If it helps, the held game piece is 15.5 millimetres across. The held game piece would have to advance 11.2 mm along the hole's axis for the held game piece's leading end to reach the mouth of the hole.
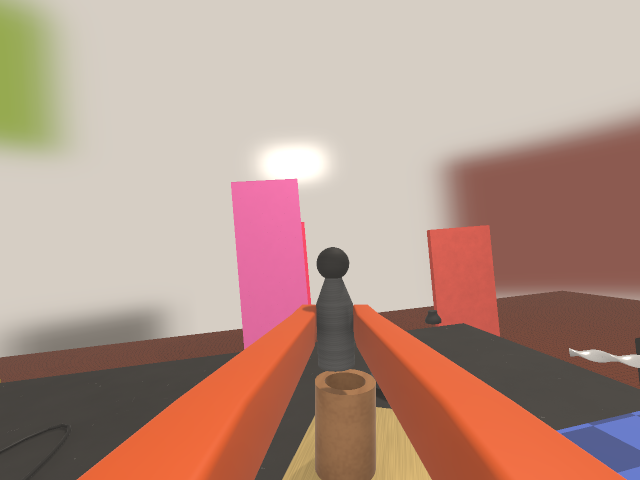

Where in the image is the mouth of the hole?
(345, 380)
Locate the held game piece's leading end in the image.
(336, 365)
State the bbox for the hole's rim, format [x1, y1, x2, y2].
[324, 372, 365, 390]
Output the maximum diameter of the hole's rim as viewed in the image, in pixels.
41 px
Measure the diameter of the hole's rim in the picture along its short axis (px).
18 px
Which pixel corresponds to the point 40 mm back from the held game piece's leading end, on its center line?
(333, 269)
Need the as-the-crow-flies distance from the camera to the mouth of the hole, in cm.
15.5 cm
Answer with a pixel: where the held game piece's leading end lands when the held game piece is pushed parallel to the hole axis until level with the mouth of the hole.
(336, 391)
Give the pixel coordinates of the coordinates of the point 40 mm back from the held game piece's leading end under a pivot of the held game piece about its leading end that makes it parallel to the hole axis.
(336, 269)
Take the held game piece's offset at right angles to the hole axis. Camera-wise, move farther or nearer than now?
Farther
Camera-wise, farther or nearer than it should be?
Nearer
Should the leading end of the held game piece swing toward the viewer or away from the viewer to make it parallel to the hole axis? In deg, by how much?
Away, 1.0°
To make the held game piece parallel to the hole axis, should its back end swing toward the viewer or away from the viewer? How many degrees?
Toward, 1.0°
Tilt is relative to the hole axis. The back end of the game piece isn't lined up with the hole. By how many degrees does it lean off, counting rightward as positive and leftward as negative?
-2.1°
